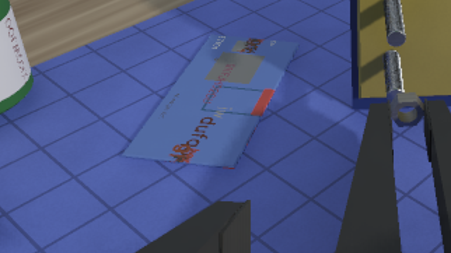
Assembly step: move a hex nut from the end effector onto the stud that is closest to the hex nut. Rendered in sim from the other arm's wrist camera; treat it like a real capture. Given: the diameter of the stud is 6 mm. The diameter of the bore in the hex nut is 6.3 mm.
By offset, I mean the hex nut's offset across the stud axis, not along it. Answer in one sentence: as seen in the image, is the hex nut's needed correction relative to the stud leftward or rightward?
Its needed correction is leftward.

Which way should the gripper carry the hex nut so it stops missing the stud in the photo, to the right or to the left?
It should carry it to the left.

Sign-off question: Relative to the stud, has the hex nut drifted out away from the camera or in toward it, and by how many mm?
In toward the camera, 1.3 mm

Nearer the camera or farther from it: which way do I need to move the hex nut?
Farther from it.
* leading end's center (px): [405, 104]
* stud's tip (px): [395, 96]
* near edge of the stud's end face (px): [394, 89]
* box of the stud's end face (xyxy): [386, 89, 404, 103]
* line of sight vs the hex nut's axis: 38°
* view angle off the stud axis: 37°
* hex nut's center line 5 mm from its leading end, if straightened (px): [407, 114]
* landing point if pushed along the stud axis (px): [404, 92]
